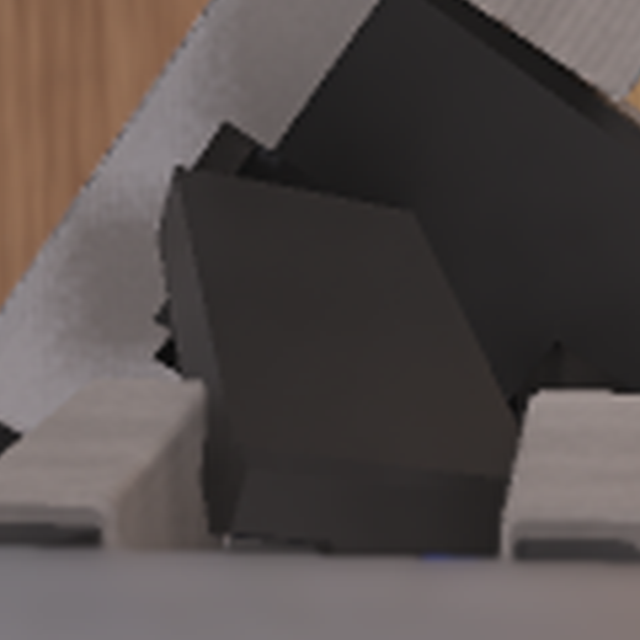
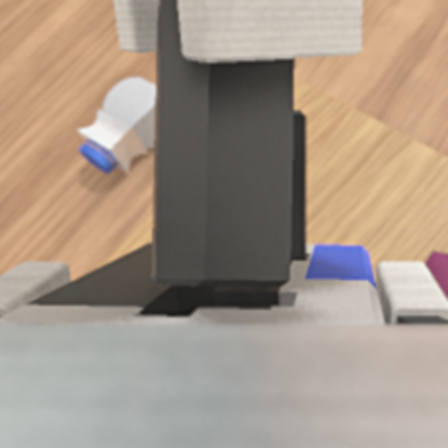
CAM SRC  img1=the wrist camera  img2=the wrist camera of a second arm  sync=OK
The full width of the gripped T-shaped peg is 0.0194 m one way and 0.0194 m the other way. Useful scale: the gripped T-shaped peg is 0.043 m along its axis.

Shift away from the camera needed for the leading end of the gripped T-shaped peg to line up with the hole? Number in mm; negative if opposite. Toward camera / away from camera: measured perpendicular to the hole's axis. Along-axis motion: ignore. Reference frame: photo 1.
1

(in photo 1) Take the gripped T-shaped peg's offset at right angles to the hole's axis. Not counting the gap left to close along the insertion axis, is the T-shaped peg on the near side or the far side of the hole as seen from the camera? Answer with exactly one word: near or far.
near

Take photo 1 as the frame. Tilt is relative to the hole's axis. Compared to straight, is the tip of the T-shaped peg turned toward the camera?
Yes

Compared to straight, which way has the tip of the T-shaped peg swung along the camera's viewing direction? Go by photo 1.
Toward the camera

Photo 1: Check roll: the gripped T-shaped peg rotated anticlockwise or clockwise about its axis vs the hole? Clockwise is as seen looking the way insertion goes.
anticlockwise

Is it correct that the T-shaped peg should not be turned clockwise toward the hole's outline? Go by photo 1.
No

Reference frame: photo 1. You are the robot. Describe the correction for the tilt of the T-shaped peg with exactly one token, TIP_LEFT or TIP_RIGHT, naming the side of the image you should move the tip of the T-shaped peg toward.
TIP_RIGHT

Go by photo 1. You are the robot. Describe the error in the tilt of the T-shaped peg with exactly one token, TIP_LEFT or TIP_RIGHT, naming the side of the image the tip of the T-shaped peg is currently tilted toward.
TIP_LEFT
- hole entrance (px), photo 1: (263, 290)
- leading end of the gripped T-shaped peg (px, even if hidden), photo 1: (266, 290)
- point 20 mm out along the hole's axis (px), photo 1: (248, 382)
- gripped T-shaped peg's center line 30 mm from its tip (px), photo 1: (324, 490)
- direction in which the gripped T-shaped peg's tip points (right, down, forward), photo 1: [-0.32, -0.49, 0.81]
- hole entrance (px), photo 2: (226, 297)
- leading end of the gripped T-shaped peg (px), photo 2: (220, 284)
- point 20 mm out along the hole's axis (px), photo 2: (222, 161)
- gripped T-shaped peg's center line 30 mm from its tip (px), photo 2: (225, 82)
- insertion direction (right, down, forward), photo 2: [0.00, 0.98, 0.21]
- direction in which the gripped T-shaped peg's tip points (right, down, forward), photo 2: [-0.02, 1.00, 0.00]
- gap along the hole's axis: 2 mm
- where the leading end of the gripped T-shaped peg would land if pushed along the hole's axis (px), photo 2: (221, 297)
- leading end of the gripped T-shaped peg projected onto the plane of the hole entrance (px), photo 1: (267, 282)
